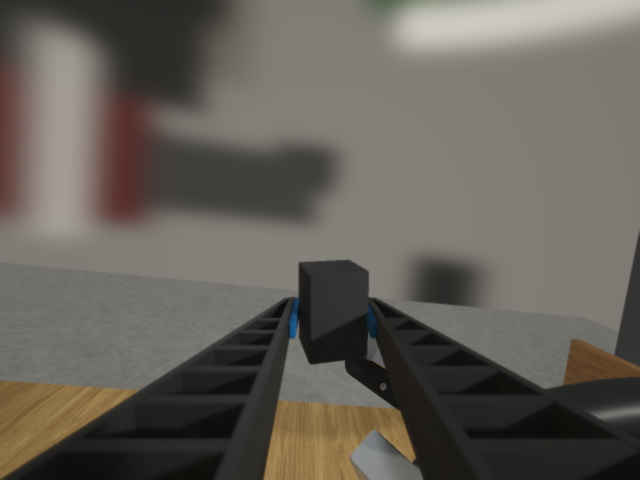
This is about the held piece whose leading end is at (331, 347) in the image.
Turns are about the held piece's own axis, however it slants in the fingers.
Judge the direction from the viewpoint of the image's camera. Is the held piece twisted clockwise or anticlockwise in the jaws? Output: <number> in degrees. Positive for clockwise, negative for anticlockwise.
-14
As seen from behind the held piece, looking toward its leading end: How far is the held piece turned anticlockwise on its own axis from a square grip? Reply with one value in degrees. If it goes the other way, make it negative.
14
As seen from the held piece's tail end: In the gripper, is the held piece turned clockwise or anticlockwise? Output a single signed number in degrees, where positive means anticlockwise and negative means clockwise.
14
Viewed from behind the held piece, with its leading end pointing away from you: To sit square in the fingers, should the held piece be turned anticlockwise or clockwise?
Clockwise
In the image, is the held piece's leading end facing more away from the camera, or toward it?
Away
